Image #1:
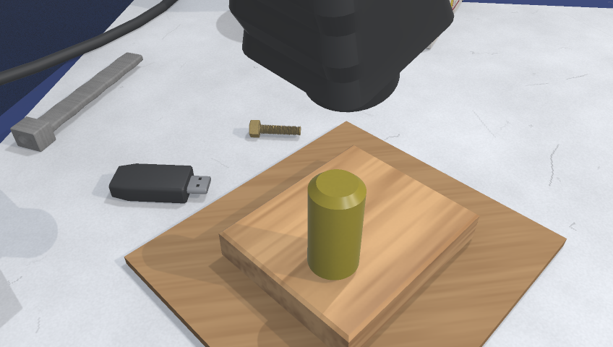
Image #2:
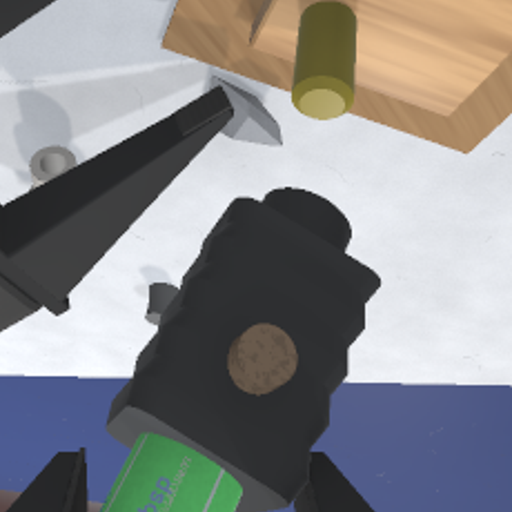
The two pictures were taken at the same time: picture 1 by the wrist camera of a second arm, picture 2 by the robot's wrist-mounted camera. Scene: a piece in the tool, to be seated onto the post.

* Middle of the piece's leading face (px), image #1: (350, 76)
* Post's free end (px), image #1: (337, 182)
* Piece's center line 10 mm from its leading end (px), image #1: (346, 36)
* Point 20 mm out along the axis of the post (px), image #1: (341, 112)
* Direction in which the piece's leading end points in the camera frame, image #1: [0.14, 0.56, 0.81]
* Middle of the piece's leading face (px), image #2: (306, 219)
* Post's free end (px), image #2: (321, 104)
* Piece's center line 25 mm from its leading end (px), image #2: (257, 322)
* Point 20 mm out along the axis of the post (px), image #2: (316, 175)
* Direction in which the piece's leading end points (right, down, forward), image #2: [0.44, -0.70, 0.56]
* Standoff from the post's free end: 29.7 mm
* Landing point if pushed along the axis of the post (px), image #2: (315, 110)
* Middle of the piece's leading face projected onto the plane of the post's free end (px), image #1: (343, 188)
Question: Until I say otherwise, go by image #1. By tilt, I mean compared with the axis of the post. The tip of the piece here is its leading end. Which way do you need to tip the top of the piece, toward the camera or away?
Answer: away
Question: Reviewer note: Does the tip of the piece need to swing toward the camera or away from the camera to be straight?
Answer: The tip needs to swing 16° toward the camera.
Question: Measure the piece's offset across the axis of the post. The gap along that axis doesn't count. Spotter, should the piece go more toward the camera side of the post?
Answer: No
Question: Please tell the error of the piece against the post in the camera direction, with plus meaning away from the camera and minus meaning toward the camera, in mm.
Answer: -1.9 mm
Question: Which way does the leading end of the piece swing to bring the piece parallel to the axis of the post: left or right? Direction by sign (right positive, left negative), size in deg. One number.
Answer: -7
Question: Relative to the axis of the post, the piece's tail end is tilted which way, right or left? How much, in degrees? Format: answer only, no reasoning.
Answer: 7° left
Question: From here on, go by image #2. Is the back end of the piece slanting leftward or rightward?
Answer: It slants leftward.
